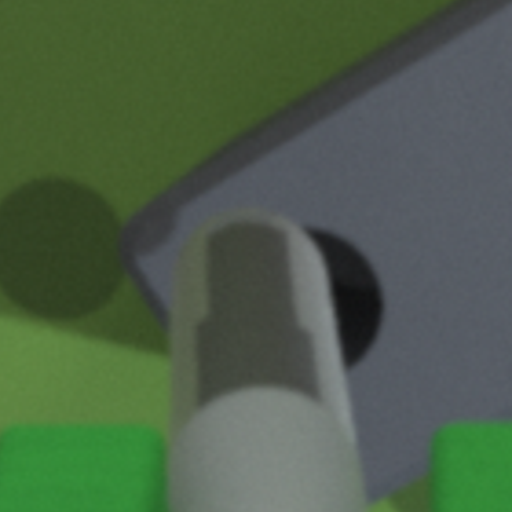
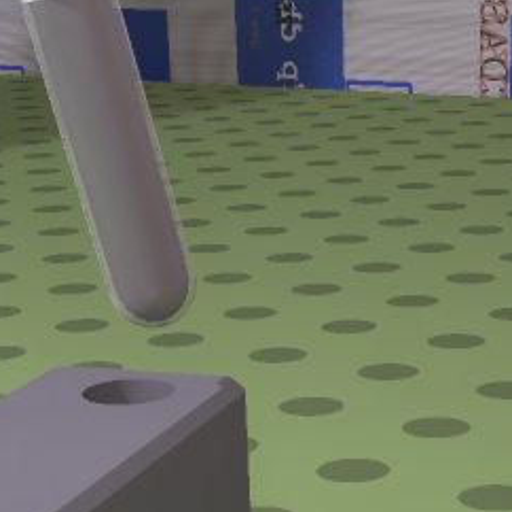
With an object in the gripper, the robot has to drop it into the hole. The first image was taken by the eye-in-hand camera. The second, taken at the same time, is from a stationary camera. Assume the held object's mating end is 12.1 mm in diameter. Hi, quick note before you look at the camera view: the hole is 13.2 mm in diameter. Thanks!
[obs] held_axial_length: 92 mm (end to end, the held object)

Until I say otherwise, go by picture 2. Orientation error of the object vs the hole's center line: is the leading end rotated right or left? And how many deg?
right, 13 degrees
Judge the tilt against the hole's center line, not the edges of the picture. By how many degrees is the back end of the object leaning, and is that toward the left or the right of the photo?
13°, toward the left.
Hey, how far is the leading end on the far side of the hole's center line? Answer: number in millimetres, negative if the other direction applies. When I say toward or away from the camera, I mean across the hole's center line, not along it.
-3
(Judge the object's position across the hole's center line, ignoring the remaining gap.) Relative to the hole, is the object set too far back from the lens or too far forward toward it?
Too far forward toward the lens, 3 mm.
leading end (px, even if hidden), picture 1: (247, 263)
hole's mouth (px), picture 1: (306, 304)
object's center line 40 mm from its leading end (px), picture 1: (261, 445)
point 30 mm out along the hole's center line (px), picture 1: (246, 385)
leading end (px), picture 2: (164, 324)
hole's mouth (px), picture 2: (128, 391)
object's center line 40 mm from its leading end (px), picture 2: (79, 33)
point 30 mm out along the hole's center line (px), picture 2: (114, 176)
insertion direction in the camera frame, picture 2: [0.03, 0.94, 0.33]
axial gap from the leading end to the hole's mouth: 10 mm
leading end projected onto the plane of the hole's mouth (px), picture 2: (168, 394)
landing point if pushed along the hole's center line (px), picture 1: (267, 242)
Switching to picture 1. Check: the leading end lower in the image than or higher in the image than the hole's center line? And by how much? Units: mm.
higher, 5 mm
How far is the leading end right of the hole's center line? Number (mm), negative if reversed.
-3
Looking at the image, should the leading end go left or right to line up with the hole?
right
